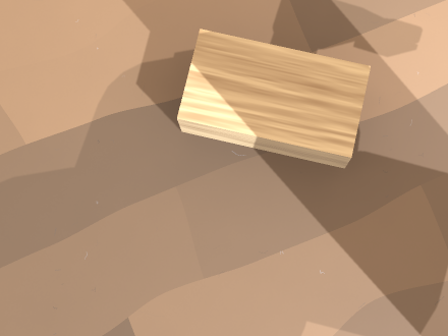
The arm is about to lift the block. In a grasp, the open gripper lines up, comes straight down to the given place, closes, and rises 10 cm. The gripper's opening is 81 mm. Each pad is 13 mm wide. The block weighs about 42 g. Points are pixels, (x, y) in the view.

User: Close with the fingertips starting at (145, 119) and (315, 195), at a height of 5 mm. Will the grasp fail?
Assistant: Yes
